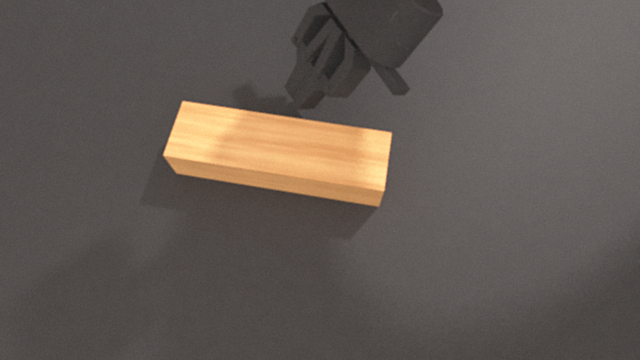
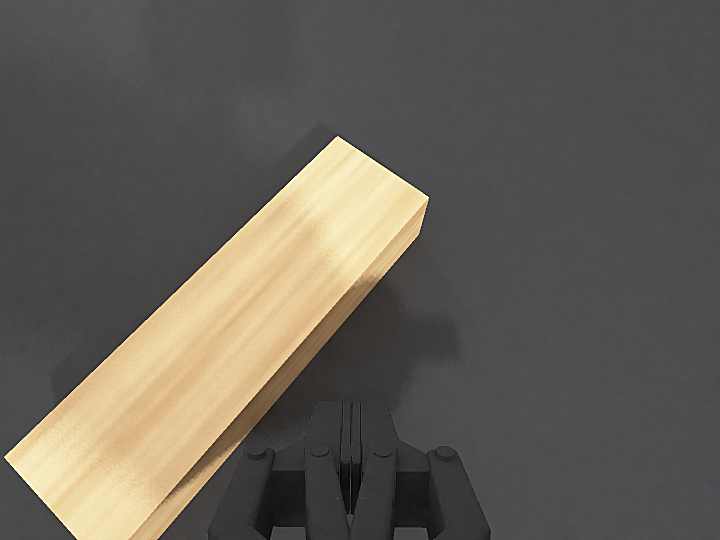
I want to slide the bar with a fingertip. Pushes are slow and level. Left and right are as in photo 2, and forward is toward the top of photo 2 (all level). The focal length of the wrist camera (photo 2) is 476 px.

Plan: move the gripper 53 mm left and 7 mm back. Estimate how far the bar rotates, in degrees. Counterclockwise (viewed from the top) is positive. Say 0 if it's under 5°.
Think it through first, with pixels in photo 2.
The push goes from [351, 424] to [174, 447].
In photo 2, it goes mostly left.
The center of mass is at [250, 324].
The push's line passes below the center of mass.
Pushing left, below the center of mass, turns it clockwise.
Answer: -17
